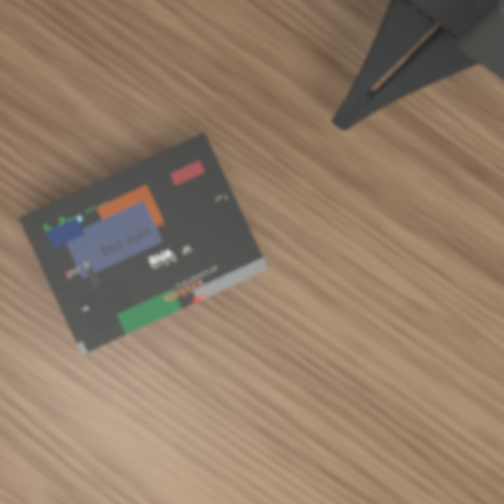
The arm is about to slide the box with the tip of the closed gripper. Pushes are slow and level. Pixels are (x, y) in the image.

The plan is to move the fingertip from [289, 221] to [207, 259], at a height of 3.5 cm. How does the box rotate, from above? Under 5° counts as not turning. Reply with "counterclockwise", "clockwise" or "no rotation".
clockwise
